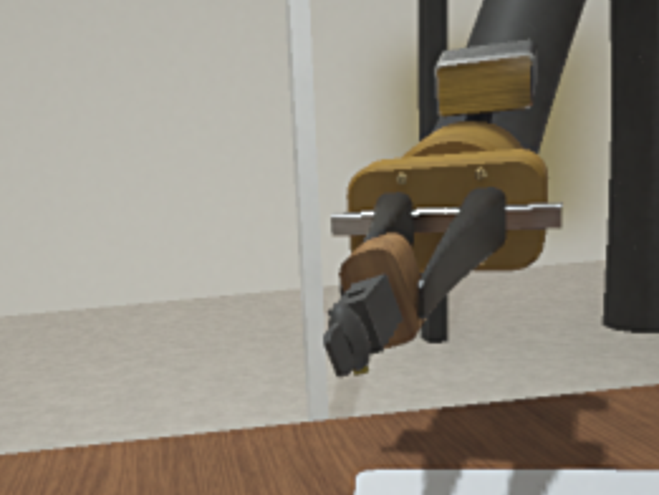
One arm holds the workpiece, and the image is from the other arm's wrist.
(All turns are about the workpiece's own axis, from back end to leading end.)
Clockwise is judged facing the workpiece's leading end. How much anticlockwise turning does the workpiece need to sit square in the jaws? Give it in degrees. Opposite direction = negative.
-18
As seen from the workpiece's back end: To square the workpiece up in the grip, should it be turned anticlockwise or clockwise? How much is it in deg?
anticlockwise, 18°
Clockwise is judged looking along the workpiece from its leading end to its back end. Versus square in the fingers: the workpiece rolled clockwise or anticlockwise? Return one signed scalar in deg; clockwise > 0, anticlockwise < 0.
-18
